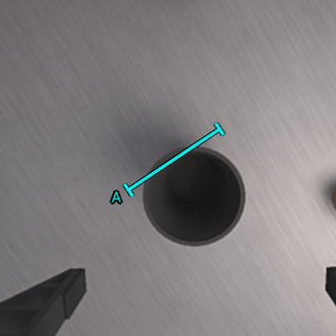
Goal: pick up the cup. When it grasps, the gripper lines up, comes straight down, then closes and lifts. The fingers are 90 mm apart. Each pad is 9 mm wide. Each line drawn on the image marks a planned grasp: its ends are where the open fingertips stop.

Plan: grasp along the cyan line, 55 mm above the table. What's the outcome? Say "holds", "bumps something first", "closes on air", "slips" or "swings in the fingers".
slips
